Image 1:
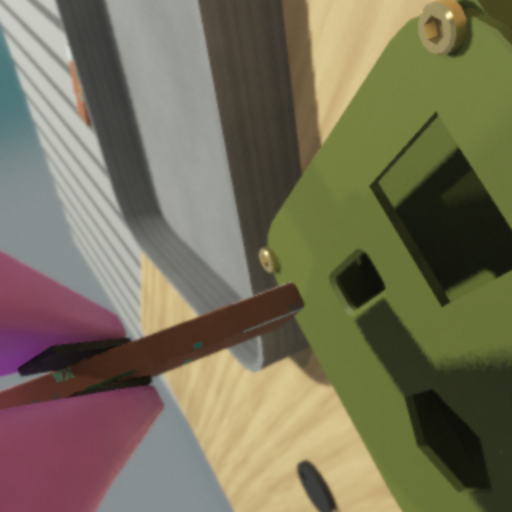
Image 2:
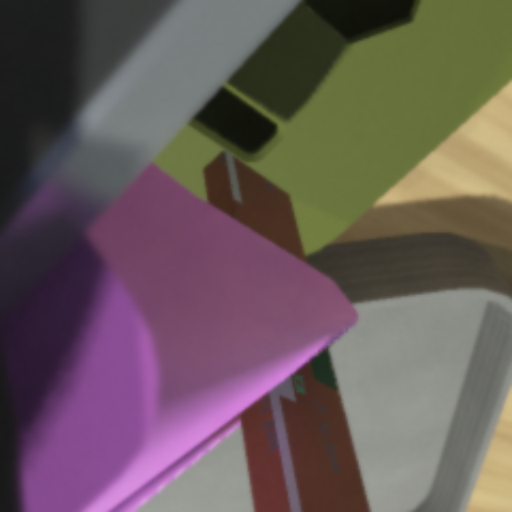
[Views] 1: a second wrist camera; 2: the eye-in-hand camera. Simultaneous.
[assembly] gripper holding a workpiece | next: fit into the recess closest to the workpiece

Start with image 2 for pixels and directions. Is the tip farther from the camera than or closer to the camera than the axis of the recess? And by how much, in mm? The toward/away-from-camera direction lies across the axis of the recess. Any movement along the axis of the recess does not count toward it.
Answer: Farther, 2.2 mm

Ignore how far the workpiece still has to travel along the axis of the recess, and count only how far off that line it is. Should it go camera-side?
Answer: Yes.

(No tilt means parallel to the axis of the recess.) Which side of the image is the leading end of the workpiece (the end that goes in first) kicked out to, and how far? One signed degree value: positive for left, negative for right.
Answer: -5°

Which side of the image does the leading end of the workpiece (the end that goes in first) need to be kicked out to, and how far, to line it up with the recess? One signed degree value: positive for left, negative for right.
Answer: 5°

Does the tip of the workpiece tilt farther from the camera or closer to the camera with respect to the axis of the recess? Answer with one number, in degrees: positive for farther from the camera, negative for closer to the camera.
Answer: 1
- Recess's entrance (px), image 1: [355, 284]
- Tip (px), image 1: [287, 304]
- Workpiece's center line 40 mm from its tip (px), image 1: [80, 384]
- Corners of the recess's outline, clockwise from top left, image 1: [329, 280], [362, 250], [385, 289], [349, 314]
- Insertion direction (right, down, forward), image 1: [0.90, -0.40, 0.17]
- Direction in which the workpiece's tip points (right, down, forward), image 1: [0.92, -0.33, 0.22]
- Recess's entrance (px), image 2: [232, 121]
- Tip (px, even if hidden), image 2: [246, 181]
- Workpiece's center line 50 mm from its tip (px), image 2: [301, 449]
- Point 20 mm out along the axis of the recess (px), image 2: [259, 197]
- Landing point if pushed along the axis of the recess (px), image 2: [230, 133]
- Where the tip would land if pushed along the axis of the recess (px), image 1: [347, 277]

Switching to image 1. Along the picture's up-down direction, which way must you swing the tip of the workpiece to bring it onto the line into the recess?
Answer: Upward

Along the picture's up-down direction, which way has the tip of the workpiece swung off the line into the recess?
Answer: Downward
